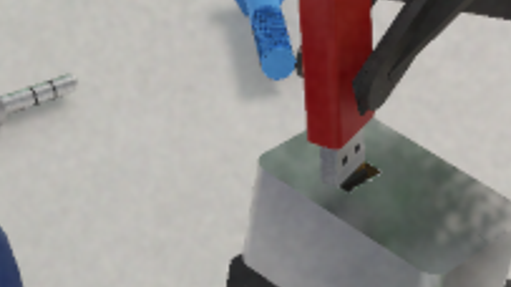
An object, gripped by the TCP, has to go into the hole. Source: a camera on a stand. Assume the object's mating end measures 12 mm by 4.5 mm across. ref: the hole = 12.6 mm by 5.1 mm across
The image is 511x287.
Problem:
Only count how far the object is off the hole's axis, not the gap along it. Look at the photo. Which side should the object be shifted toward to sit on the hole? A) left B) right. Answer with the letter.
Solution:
B
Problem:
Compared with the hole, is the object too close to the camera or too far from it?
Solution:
Too close
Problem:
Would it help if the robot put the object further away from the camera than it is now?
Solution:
Yes
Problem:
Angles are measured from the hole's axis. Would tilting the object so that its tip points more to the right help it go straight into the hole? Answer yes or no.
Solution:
no
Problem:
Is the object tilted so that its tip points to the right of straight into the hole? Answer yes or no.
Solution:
yes
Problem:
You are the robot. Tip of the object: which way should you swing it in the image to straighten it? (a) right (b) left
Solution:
b
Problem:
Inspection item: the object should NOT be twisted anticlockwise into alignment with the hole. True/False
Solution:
True
